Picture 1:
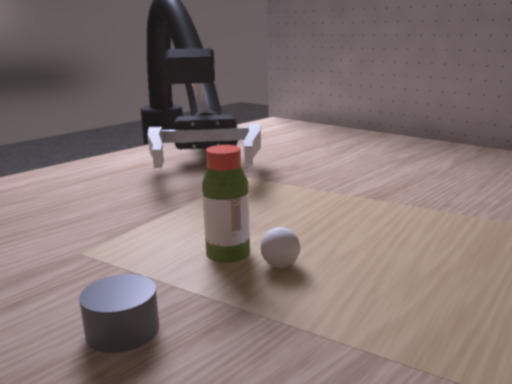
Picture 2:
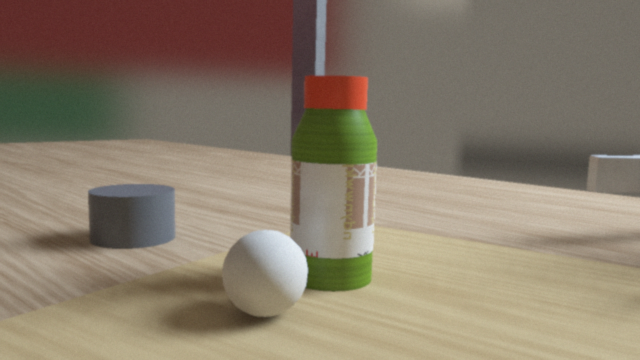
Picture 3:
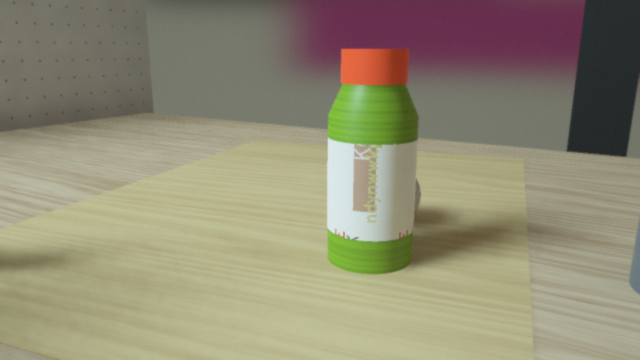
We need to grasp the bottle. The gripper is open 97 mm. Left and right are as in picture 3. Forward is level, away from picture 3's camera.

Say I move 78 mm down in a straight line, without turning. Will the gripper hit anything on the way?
Yes.
